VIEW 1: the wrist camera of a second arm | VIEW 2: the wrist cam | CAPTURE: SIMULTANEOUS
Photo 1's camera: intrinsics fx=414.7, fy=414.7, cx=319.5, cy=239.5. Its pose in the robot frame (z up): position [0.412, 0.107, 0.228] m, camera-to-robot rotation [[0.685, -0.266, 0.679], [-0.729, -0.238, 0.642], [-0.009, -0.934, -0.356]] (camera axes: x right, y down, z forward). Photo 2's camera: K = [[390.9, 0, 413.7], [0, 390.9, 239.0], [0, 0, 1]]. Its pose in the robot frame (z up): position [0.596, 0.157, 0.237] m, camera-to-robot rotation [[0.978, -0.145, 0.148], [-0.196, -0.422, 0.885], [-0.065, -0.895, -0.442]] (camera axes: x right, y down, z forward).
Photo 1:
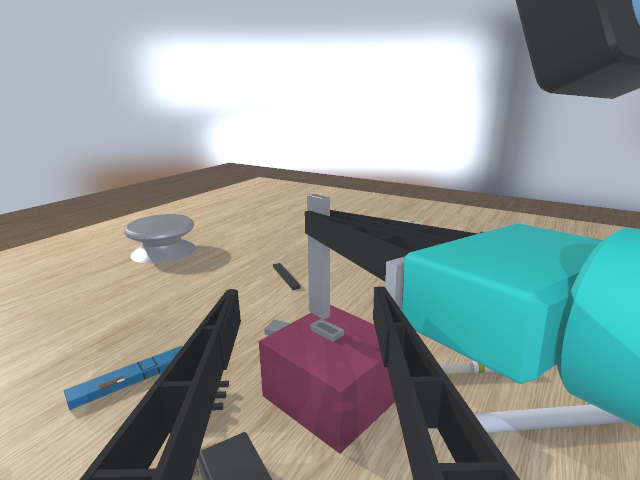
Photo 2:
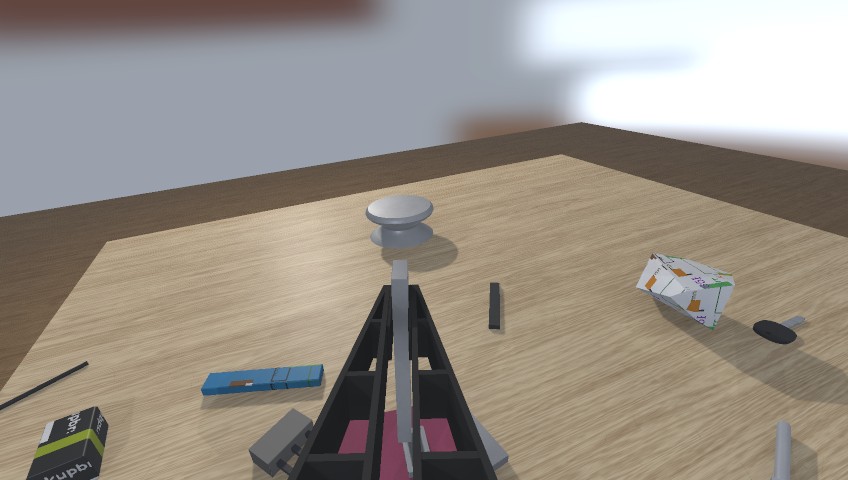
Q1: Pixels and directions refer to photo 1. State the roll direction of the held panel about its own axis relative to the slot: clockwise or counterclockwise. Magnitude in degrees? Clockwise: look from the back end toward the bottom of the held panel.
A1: clockwise, 11°
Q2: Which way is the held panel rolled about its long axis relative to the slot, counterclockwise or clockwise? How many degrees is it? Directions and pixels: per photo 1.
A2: clockwise, 11°
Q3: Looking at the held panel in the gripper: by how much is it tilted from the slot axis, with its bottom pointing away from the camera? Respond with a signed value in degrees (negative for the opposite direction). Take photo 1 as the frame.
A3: -5
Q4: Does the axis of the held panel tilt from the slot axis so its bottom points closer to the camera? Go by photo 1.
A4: yes
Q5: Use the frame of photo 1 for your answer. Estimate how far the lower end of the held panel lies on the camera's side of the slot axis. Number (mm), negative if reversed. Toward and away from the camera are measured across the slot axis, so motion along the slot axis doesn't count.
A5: 1
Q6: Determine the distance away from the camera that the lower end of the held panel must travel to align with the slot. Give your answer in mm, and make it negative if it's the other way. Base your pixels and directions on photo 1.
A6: 1
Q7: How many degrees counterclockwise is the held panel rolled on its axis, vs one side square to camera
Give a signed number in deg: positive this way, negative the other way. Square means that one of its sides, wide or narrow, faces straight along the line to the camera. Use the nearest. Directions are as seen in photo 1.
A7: 36
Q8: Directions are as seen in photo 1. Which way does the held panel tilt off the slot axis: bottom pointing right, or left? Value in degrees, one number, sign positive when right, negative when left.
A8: 0
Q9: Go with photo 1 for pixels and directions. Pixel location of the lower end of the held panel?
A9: (319, 314)
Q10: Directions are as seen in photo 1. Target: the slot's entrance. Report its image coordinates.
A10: (326, 327)
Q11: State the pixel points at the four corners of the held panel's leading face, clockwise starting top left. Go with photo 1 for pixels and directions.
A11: (308, 310), (316, 308), (330, 317), (323, 319)
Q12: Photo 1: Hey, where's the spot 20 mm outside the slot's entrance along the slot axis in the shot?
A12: (326, 304)
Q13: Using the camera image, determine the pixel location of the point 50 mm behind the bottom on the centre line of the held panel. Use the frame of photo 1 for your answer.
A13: (318, 249)
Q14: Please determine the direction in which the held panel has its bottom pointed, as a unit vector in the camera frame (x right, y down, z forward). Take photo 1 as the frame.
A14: [0.01, 0.96, 0.28]
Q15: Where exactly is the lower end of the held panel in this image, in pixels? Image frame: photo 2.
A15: (405, 427)
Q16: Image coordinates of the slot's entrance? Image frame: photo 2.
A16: (416, 447)
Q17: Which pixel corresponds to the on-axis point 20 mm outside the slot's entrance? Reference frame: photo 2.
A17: (413, 420)
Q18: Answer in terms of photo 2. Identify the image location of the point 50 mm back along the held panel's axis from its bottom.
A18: (402, 345)
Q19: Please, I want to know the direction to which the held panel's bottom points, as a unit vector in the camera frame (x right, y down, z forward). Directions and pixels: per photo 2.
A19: [0.02, 0.92, 0.38]
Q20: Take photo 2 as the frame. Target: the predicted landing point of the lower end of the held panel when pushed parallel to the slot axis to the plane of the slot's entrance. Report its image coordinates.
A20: (406, 443)
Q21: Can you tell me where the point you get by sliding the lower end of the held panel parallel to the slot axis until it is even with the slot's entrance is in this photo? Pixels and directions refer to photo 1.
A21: (319, 327)
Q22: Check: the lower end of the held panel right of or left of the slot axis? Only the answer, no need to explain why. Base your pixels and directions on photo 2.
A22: left
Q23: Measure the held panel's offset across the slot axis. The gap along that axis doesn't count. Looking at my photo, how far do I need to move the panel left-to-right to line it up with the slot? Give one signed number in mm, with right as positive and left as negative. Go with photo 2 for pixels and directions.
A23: +5 mm
